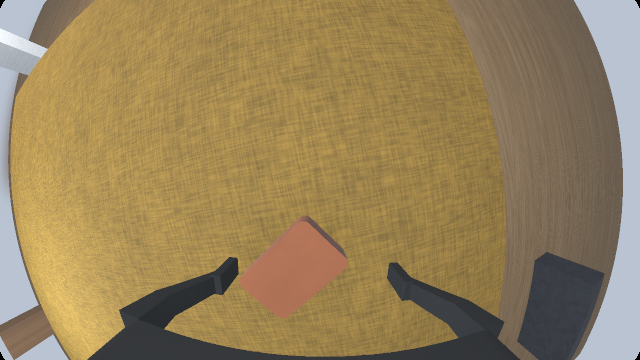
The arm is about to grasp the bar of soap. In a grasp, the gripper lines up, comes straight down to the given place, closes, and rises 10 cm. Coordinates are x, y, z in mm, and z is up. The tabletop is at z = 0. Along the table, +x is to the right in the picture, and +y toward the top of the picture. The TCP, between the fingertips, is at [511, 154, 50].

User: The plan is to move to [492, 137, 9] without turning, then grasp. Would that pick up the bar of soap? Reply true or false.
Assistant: true
